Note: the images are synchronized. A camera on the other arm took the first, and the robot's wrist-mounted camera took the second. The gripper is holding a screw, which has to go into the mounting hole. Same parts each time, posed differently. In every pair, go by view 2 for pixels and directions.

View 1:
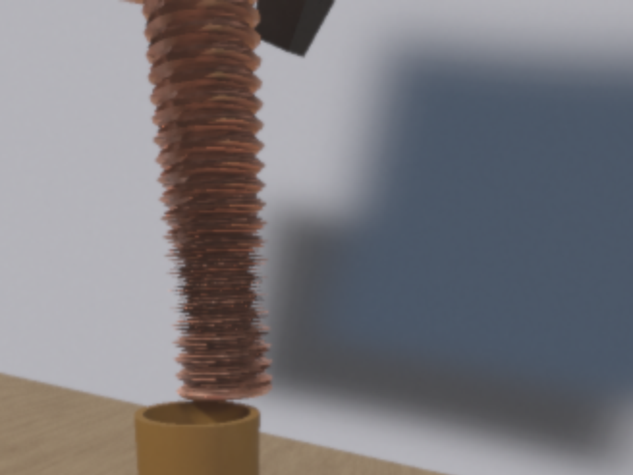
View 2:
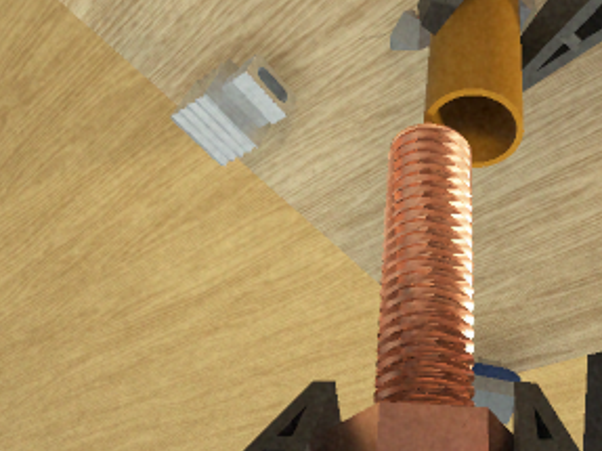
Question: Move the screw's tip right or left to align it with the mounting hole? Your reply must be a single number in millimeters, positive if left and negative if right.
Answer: -9.9

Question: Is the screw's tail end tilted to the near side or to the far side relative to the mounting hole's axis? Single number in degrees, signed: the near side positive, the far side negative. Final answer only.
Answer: -2

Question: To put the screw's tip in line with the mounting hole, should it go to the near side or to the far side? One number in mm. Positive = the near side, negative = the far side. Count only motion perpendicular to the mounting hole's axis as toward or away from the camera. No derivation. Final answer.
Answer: +5.5

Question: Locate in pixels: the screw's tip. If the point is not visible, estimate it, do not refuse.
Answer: (430, 151)

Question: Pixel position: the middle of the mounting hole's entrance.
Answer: (473, 131)

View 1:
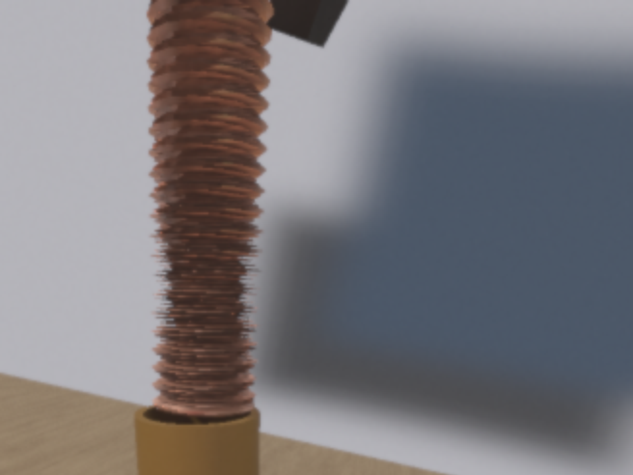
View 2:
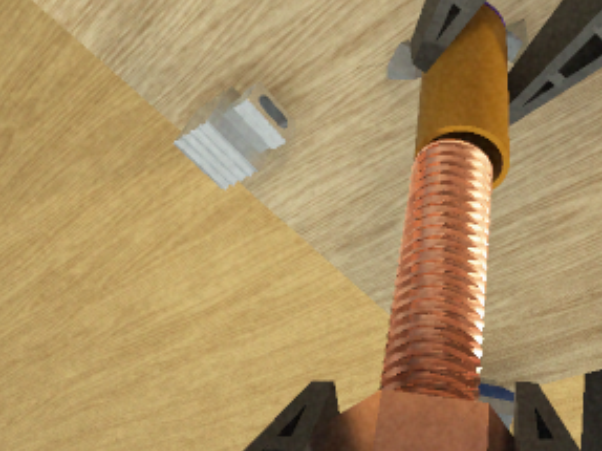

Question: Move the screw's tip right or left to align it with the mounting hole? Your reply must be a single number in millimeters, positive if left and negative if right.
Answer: -2.1

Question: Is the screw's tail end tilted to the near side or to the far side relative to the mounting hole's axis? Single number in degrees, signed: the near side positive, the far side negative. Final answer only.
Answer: +1

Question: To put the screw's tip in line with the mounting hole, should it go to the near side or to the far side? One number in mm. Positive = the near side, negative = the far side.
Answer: +1.0

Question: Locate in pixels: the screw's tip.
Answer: (452, 168)

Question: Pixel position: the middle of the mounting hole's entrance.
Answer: (461, 164)
